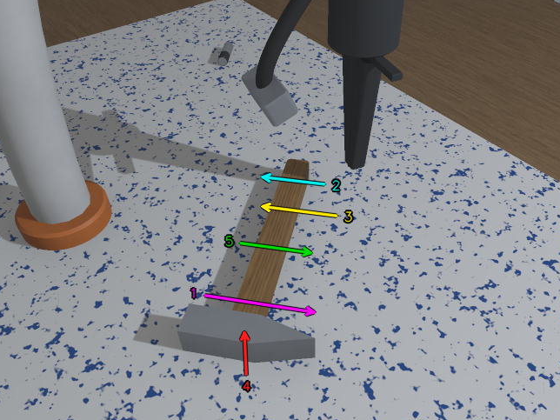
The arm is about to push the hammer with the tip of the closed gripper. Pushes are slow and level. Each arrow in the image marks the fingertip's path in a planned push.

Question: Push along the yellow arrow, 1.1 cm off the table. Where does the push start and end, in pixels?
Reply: From [336, 215] to [262, 206]

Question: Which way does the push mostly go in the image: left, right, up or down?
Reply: left

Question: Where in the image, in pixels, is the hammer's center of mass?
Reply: [242, 321]

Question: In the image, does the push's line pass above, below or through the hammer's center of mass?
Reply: Above it

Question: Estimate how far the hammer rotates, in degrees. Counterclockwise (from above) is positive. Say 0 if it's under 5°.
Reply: 16
